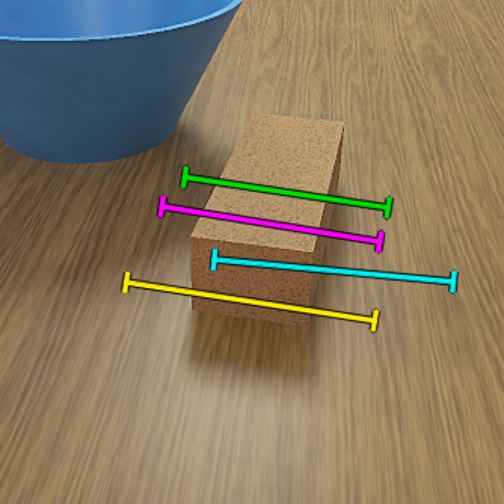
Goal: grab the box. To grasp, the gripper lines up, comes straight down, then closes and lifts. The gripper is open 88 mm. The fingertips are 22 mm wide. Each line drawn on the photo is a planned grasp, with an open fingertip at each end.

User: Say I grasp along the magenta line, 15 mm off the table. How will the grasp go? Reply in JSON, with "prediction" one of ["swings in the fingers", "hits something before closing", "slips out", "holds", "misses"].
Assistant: {"prediction": "holds"}
